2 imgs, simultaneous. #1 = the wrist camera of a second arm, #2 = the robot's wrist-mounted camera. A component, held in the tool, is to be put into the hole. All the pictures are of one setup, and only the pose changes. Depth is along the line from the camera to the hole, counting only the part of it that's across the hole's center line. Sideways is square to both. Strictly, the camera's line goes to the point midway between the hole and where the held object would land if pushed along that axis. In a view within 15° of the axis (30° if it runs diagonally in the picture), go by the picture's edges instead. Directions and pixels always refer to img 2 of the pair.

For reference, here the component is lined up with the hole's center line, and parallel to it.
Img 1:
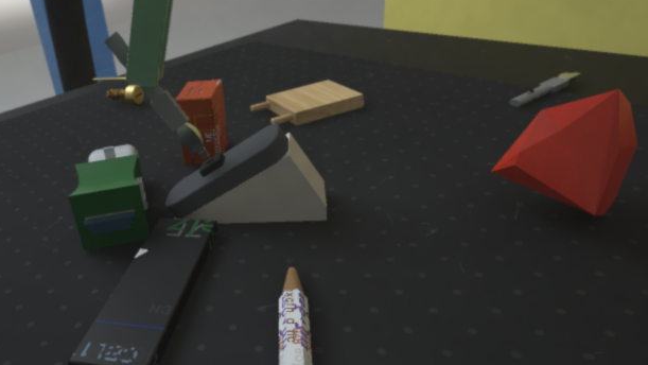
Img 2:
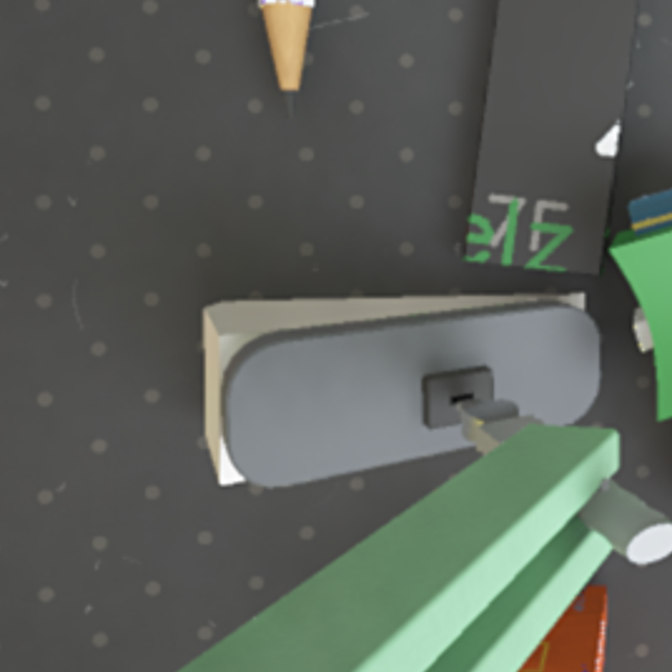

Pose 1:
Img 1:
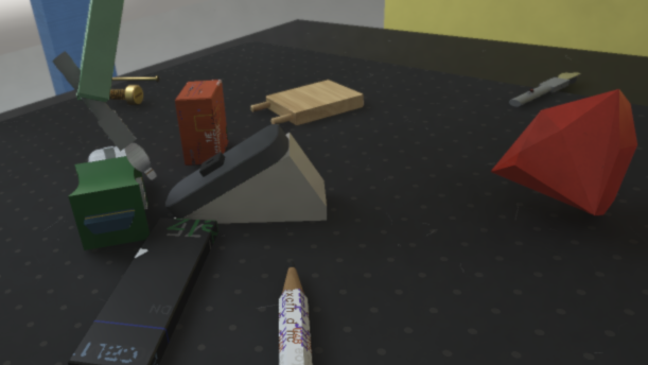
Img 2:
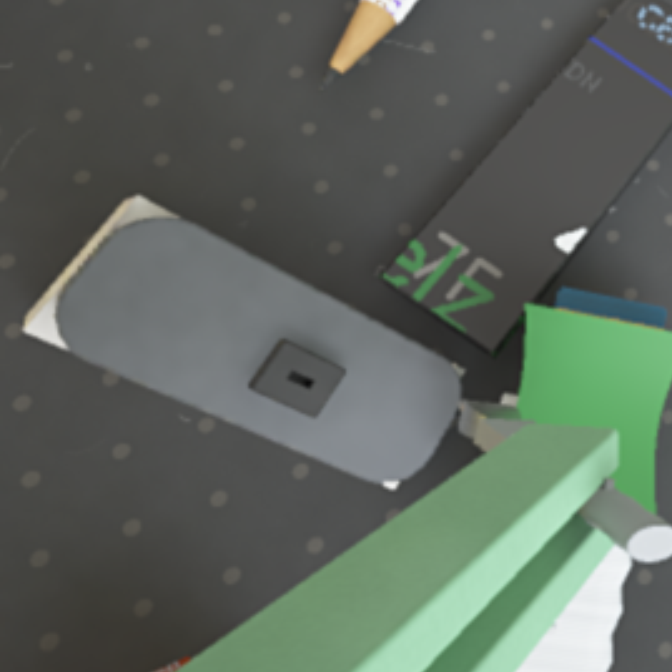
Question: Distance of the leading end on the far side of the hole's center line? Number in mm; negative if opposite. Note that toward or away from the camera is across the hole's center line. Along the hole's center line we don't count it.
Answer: 24

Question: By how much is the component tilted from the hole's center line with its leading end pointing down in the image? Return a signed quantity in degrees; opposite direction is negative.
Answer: -5

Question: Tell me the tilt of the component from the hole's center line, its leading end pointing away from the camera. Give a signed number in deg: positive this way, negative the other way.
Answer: 0

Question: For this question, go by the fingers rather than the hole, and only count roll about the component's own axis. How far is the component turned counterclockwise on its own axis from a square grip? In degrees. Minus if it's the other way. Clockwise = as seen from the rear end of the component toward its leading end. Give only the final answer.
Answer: -14

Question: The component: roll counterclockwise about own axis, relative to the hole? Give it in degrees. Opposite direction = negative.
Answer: 22

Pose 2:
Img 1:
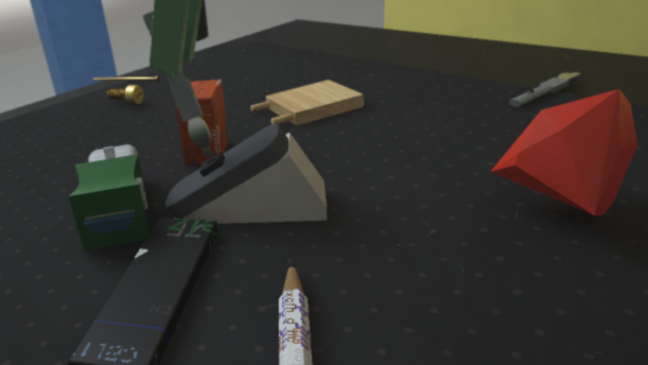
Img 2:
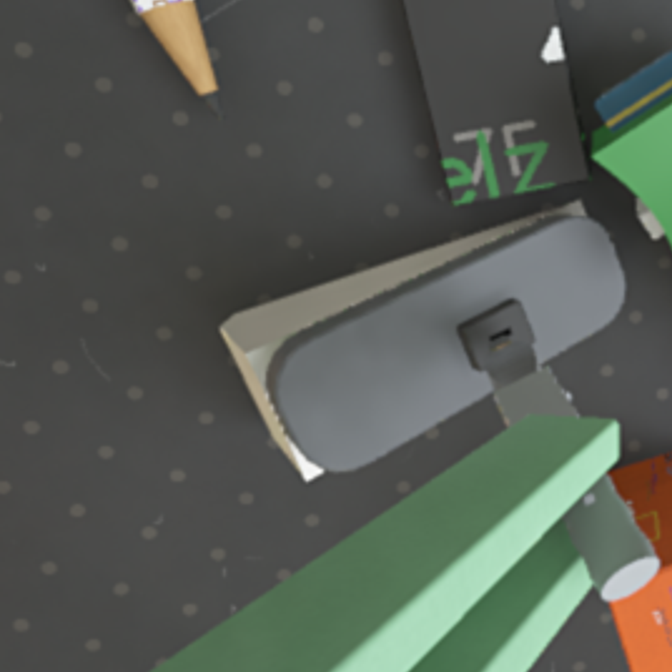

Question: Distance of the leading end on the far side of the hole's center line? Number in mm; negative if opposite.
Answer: -1

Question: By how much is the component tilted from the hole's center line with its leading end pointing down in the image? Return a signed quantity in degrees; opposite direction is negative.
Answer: -16

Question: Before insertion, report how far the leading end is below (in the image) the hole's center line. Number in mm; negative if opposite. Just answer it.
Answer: 1

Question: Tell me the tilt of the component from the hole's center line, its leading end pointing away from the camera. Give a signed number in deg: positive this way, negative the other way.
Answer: 2

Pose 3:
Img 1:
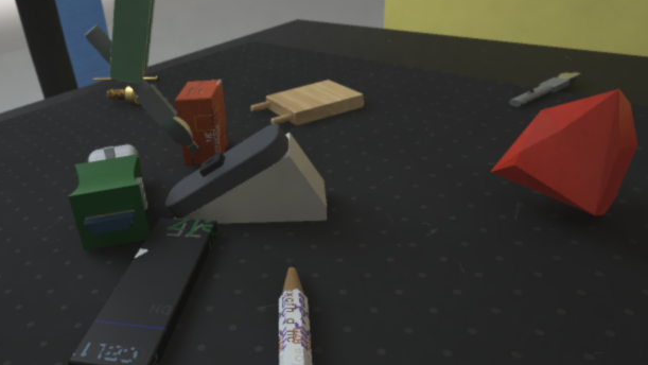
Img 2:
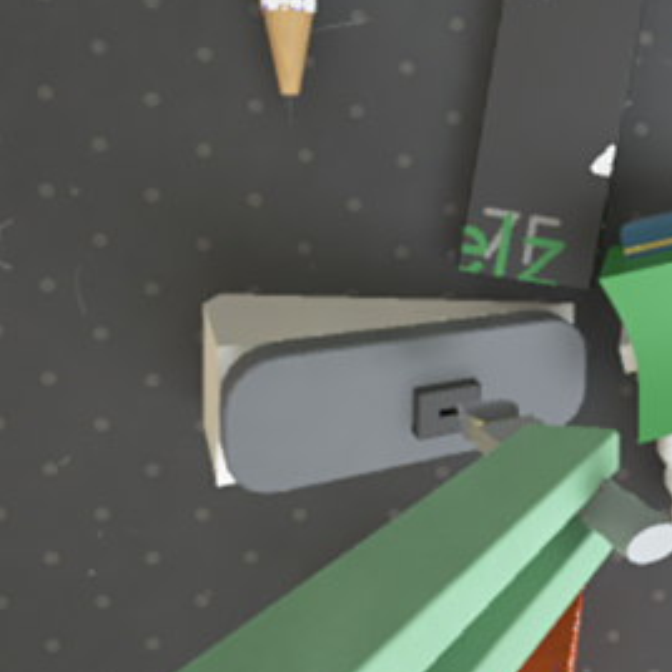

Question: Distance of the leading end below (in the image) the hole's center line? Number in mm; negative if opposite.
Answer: -5

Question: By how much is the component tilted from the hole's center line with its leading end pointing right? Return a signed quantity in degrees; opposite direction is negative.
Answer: -1

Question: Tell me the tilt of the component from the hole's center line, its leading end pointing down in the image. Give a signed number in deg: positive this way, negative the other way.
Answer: 6

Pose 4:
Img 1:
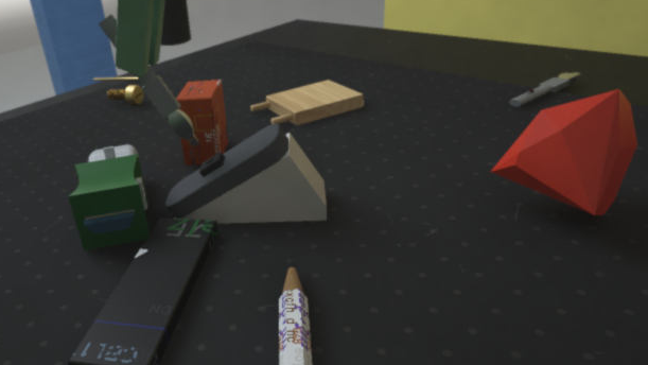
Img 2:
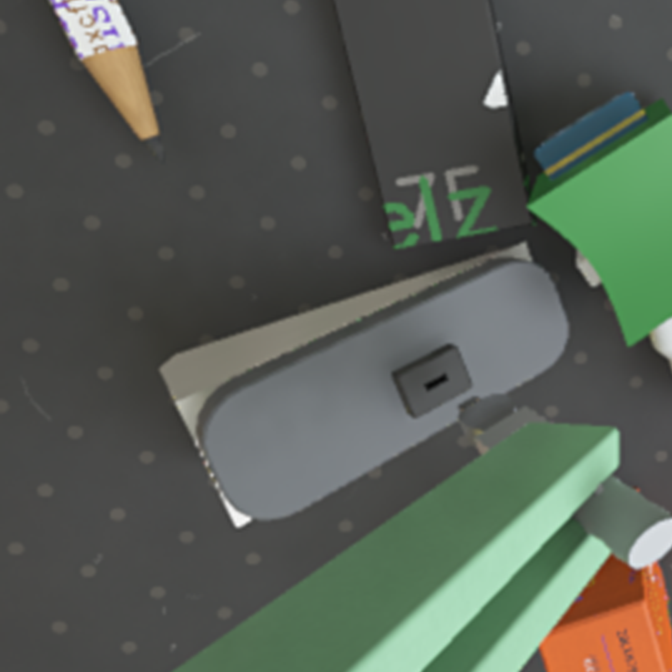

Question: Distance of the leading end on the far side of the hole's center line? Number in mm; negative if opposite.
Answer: 3

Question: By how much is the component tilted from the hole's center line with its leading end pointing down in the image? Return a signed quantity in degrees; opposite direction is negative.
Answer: -2

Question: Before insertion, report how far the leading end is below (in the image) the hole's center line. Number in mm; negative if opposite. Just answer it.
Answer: 0

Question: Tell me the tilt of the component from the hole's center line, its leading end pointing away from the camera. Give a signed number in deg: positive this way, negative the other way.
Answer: 2

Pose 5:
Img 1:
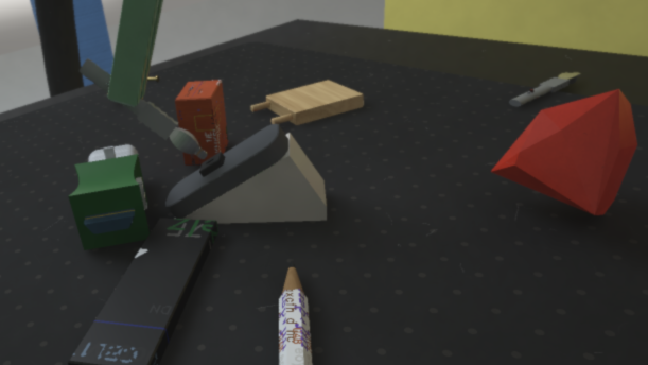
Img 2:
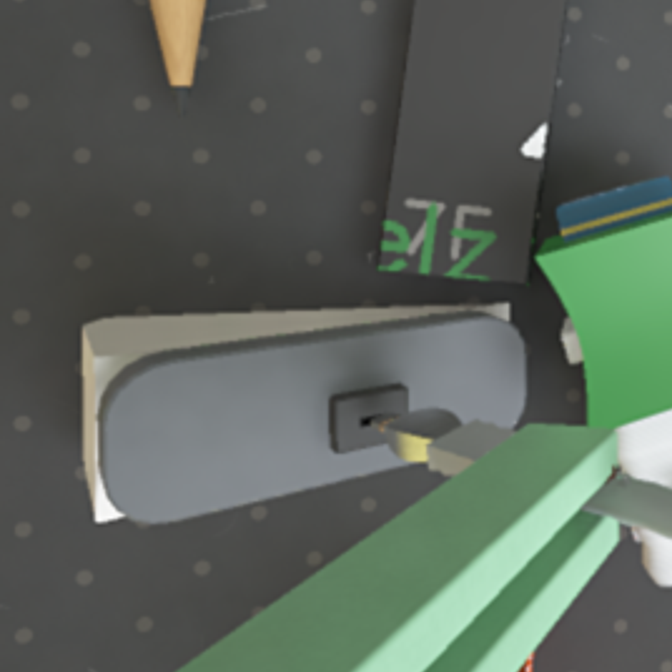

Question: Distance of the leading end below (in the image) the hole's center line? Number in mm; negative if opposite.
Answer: -1

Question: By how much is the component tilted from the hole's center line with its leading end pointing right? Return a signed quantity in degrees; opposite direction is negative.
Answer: -16

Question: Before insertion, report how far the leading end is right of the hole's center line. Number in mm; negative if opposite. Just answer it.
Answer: 0

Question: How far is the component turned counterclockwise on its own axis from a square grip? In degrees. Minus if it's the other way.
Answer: 9

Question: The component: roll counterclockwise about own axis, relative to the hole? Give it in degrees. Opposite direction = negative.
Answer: 9
